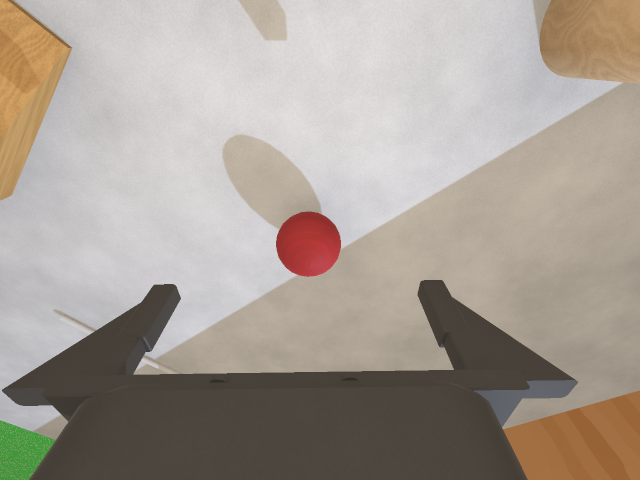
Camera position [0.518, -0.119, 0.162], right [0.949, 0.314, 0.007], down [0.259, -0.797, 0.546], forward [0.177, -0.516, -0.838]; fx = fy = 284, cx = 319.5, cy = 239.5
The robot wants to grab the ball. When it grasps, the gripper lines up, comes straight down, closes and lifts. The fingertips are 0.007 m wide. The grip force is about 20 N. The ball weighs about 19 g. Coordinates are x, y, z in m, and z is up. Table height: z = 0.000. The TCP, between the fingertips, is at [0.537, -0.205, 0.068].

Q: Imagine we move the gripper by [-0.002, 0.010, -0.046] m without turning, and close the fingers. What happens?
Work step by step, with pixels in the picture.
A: Open fingertips: [210, 220] and [399, 217]
Their height above the table: 0.022 m
Way in: clear.
The fingers overlap it by 0.009 m from their tips.
They meet a corner or a slope.
That's too steep for friction to hold.
Answer: It slips out as the fingers close.

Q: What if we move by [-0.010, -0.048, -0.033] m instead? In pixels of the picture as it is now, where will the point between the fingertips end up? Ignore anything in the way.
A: [265, 302]

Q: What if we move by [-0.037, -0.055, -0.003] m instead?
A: [203, 342]
